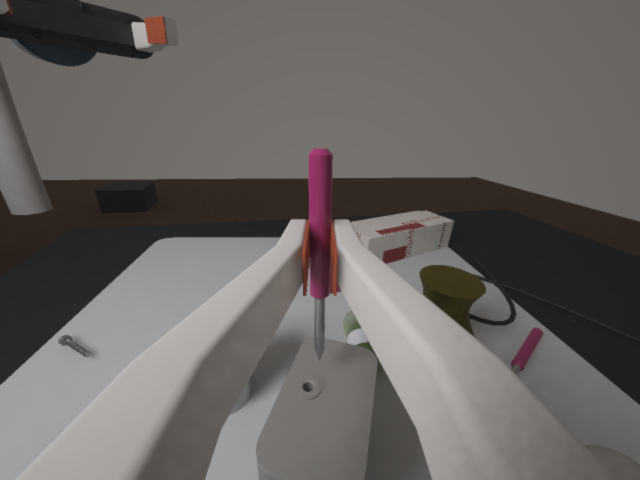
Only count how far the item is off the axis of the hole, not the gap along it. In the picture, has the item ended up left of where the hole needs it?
No

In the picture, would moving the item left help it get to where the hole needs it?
Yes

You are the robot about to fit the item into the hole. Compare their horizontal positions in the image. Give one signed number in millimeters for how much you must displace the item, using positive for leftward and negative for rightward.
+4.9 mm

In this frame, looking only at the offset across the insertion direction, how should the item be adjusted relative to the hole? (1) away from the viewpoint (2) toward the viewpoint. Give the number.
2

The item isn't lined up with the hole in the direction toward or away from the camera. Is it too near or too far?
Too far

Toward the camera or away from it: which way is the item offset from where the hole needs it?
Away

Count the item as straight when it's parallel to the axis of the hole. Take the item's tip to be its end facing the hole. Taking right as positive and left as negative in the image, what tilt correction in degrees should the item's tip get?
-2°

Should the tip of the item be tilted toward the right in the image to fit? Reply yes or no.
no

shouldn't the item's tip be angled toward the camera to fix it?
no
